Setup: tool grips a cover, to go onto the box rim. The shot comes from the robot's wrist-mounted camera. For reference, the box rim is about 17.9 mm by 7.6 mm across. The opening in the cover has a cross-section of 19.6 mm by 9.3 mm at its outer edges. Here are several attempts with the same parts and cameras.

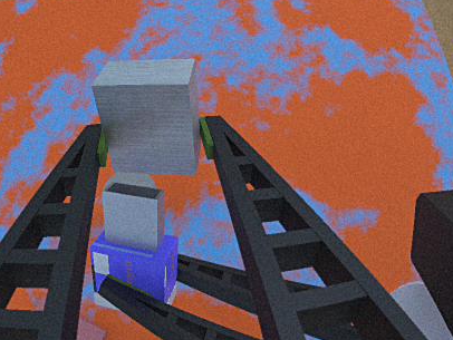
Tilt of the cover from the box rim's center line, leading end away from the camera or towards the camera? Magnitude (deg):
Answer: 20° away
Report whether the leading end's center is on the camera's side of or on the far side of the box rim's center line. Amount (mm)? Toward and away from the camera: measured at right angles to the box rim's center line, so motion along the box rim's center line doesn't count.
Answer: 1.4 mm to the camera's side
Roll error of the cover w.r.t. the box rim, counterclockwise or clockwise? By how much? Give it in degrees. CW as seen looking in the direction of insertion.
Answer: 5° counterclockwise
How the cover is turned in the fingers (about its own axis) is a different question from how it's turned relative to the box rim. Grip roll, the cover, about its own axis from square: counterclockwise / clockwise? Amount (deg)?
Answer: 14° clockwise

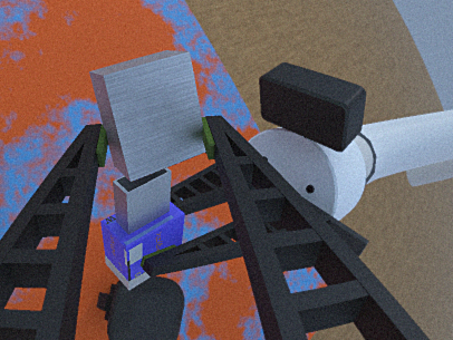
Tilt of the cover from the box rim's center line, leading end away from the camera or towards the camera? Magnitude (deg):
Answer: 14° towards
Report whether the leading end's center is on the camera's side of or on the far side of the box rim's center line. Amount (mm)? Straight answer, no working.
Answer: 5.9 mm to the camera's side
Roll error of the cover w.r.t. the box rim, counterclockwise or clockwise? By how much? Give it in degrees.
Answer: 12° clockwise
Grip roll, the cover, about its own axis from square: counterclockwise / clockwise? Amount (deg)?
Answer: 24° counterclockwise

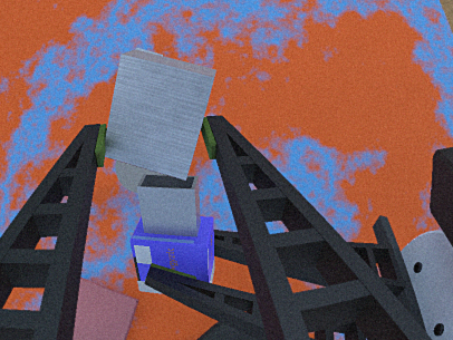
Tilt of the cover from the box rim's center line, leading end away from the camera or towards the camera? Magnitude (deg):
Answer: 3° towards
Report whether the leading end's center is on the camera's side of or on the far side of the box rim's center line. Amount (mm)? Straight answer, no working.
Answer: 3.3 mm to the camera's side
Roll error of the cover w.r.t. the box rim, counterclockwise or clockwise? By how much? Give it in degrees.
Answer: 2° counterclockwise
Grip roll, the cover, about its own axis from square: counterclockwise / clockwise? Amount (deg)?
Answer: 14° clockwise

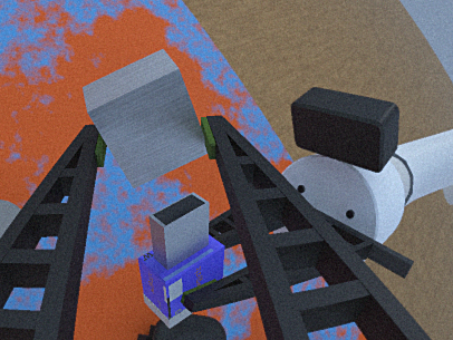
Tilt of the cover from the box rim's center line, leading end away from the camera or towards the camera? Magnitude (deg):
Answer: 13° away
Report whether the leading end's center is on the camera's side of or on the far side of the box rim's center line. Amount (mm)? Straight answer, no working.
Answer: 4.7 mm to the far side
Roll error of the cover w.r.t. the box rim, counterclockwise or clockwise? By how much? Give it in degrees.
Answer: 23° clockwise
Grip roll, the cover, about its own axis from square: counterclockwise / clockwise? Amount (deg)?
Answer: 13° counterclockwise

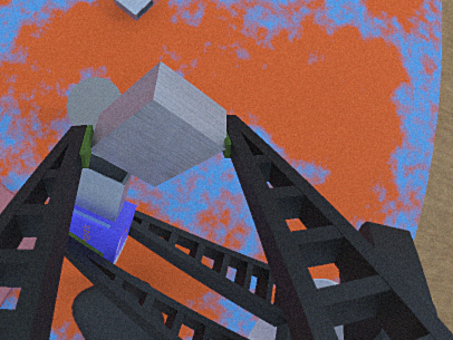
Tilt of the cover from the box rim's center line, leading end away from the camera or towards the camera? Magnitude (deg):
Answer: 14° away
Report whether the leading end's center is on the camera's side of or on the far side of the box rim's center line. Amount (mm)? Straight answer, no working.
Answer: 0.5 mm to the far side
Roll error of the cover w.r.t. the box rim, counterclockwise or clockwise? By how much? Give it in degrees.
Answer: 17° counterclockwise
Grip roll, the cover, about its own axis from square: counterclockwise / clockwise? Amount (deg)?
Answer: 14° clockwise

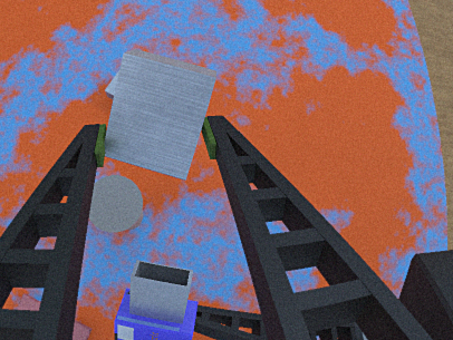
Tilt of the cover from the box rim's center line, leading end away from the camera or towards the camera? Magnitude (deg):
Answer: 5° towards
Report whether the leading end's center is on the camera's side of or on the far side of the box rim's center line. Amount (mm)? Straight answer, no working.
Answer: 14.2 mm to the far side
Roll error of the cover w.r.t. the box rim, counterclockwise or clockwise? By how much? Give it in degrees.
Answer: 0°
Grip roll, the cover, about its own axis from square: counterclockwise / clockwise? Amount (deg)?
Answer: 12° clockwise

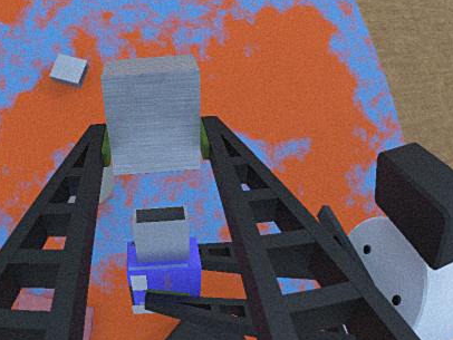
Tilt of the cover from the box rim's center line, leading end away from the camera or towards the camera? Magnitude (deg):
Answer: 0°
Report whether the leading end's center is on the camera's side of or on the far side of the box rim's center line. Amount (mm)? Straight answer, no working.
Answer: 0.0 mm
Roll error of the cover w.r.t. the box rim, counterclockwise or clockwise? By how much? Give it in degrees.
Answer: 0°
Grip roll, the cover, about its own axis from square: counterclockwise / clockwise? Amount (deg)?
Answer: 0°
